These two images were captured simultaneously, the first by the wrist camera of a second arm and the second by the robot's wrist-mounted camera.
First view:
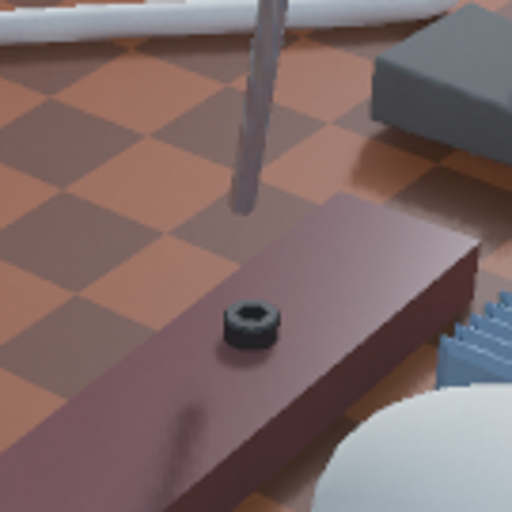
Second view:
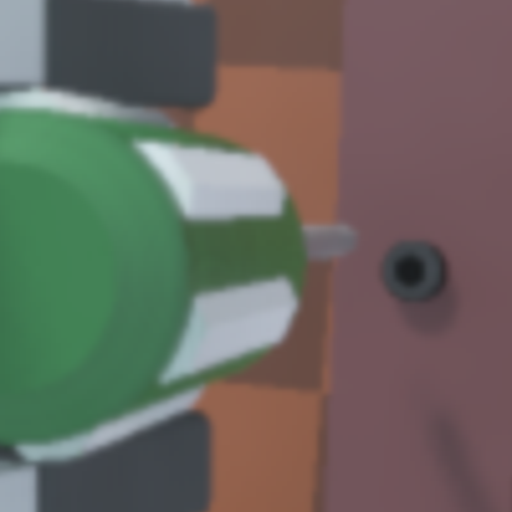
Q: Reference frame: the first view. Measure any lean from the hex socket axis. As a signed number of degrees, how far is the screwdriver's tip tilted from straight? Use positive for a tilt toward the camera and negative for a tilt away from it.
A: -8°

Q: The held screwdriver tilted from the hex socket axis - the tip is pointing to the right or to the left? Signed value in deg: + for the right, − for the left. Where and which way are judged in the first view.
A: -6

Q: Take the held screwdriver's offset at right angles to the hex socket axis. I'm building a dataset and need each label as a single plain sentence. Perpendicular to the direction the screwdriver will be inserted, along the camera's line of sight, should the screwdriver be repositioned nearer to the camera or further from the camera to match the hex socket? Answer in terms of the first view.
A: It should be repositioned nearer to the camera.

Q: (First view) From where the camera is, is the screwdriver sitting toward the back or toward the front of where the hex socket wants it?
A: back

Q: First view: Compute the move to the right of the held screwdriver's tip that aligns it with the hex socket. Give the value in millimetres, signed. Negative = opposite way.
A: 2

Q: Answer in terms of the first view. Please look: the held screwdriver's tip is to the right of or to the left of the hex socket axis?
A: Left

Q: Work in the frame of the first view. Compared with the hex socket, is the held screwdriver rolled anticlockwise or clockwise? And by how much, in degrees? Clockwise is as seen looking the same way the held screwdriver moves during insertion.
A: Can't tell exactly from this view: probably between 29° clockwise and 12° anticlockwise. I'd look again from closer, or from another side.
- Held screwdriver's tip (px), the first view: [241, 208]
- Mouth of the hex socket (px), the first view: [251, 313]
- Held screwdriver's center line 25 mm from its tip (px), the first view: [269, 29]
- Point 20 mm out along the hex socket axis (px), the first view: [256, 167]
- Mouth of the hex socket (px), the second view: [409, 270]
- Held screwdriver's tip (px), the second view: [343, 239]
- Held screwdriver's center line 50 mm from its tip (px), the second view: [246, 250]
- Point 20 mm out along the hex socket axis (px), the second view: [355, 266]
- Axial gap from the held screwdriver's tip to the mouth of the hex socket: 12 mm
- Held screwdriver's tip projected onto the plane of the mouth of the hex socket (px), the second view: [376, 243]
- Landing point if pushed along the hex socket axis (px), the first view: [238, 291]
